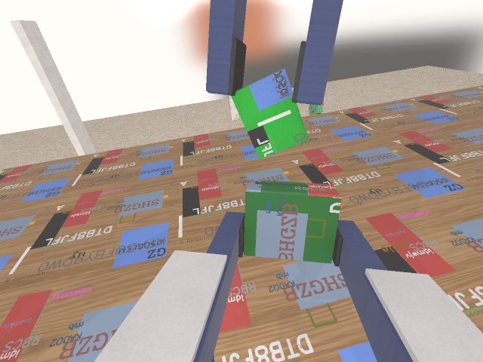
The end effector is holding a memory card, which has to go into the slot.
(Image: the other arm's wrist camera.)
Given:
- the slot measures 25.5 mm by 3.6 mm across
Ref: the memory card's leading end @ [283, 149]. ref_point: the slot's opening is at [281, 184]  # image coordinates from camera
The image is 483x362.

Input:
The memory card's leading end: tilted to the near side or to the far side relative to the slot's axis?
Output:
Far side

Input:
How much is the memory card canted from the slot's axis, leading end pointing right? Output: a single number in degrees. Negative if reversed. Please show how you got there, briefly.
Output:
Leading end at [283, 149]
30 mm back along its center line: [258, 86]
If it were straight, that would be at [288, 79]
The difference has a component of 29.0 px left
At about 2.41 px/mm, that's 29.0 / 2.41 = 12.0 mm
Its rear end leans asin(12.0 / 30) = 24° that way, so its leading end points right
Answer: +24

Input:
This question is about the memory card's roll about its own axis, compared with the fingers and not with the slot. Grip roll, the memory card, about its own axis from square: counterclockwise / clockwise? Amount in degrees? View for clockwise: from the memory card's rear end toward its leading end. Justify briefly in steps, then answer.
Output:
Across its leading end, its midline runs from [259, 158] to [309, 139]
Square in the fingers, that would run from [260, 155] to [309, 142]
So it's rolled about 13° counterclockwise
Answer: Counterclockwise, 13 degrees
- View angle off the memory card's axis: 68 degrees
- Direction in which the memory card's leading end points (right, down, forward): [0.41, 0.81, 0.42]
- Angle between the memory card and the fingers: 31 degrees

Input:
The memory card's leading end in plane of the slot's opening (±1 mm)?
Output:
No
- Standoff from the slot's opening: 17.4 mm
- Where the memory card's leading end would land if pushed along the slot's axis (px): [280, 184]
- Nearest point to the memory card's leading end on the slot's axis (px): [284, 149]
